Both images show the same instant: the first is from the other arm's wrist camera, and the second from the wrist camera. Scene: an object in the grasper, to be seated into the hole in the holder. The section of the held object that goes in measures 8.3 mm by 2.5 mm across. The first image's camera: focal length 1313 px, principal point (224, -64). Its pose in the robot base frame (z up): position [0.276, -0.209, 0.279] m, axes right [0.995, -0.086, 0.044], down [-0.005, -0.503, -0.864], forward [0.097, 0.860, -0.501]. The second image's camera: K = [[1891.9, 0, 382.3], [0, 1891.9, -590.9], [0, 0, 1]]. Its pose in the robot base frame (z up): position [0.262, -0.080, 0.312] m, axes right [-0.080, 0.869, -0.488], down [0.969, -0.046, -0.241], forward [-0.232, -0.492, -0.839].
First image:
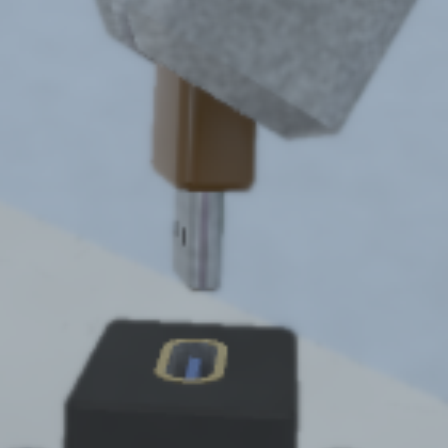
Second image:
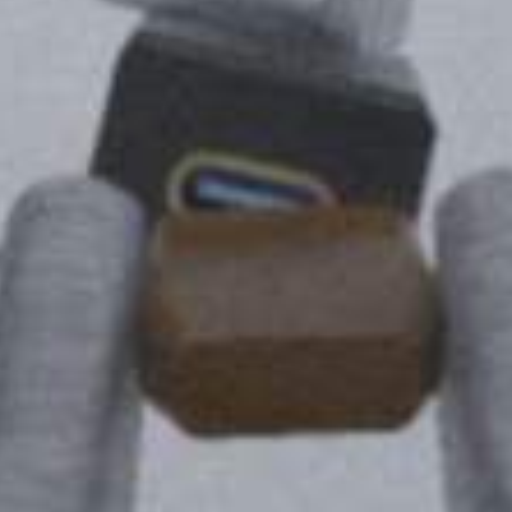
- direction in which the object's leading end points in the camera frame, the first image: [-0.04, 1.00, -0.07]
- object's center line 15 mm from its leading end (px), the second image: (288, 301)
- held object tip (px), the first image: (195, 280)
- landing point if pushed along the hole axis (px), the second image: (281, 207)
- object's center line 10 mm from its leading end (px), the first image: (201, 137)
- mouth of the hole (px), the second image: (252, 202)
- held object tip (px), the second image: (280, 227)

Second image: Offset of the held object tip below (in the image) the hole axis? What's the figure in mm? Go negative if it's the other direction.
0

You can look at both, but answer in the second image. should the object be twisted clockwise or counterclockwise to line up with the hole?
clockwise

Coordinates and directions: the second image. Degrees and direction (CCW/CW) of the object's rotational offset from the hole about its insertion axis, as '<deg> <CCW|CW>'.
14 CCW

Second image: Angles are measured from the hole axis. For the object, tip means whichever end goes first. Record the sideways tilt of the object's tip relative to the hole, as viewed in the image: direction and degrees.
Left, 2°

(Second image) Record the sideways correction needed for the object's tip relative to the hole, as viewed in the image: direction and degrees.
Right, 2°

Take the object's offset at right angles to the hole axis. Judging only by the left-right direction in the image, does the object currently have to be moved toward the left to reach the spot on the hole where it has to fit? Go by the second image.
Yes

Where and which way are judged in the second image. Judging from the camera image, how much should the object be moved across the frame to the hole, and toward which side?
2 mm toward the left
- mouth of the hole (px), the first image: (192, 359)
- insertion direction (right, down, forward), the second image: [-0.04, 0.19, 0.98]
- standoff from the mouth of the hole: 5 mm
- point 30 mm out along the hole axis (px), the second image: (234, 353)
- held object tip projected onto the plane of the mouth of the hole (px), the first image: (192, 352)
